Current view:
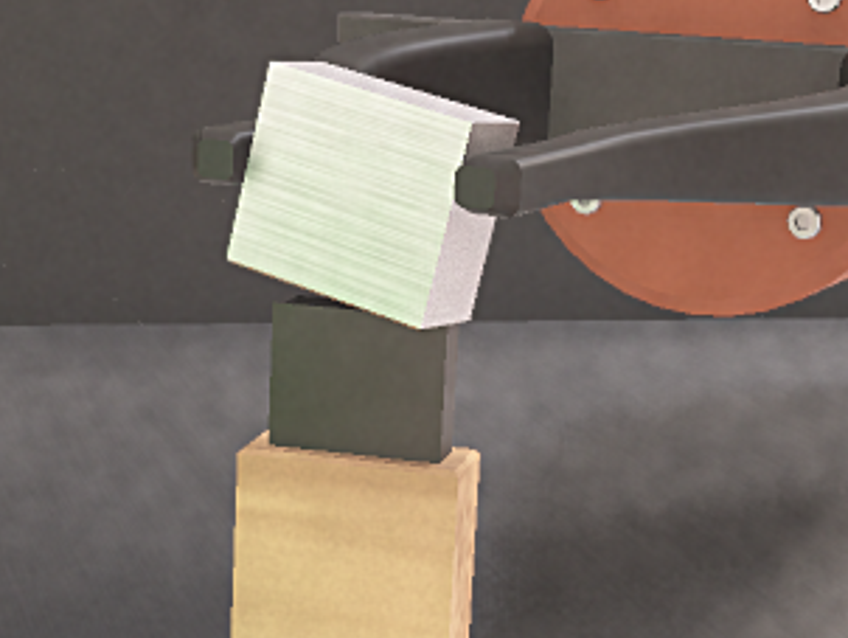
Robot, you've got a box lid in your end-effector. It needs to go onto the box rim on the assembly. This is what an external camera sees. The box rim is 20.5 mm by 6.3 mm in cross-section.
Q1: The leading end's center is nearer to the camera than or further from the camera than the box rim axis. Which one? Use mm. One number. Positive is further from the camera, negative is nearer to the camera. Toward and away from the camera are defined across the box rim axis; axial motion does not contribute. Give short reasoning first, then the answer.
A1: Leading end at (346, 291), box rim at (366, 305)
Gap along the axis ≈ 2.7 mm
Pushed straight on, it lands at (345, 315)
Its miss has a component of 10.3 px nearer to the camera
Scale that way ≈ 1.62 px/mm
Offset = 10.3 / 1.62 = 6.4 mm
Answer: -6.4

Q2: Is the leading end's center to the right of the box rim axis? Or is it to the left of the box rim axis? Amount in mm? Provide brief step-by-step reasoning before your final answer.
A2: Leading end at (346, 291), box rim at (366, 305)
Gap along the axis ≈ 2.7 mm
Pushed straight on, it lands at (345, 315)
Its miss has a component of 20.3 px to the left
Scale that way ≈ 8.85 px/mm
Offset = 20.3 / 8.85 = 2.3 mm
Answer: 2.3 mm left

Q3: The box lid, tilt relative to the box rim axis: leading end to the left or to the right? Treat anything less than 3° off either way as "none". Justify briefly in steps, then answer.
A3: Leading end at (346, 291)
20 mm back along its center line: (388, 116)
If it were straight, that would be at (354, 111)
The difference has a component of 33.7 px to the right
At about 9.16 px/mm, that's 33.7 / 9.16 = 3.7 mm
Its rear end leans asin(3.7 / 20) = 11° that way, so its leading end points to the left
Answer: Left

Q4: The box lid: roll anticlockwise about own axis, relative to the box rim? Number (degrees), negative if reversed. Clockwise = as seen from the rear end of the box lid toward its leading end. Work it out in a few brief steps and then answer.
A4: Across its leading end, its midline runs from (253, 257) to (444, 326)
Matched to the box rim, that would run from (240, 260) to (456, 322)
So it's rolled about 16° clockwise
Answer: -16

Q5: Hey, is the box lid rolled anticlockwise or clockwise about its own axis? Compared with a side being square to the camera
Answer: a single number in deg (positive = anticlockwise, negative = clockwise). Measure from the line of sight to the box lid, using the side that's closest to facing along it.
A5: -28

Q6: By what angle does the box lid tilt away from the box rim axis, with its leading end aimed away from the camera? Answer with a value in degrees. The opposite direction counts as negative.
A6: 2

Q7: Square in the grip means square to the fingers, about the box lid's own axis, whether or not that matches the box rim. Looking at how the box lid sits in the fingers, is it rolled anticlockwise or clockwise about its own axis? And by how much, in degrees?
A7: 2° clockwise

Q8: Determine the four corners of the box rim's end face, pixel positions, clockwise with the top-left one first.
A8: (273, 302), (288, 293), (459, 309), (448, 318)

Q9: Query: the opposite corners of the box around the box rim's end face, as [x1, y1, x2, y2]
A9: [273, 293, 459, 318]

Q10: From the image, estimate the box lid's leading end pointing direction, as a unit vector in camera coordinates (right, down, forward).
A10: [-0.21, 0.94, 0.27]
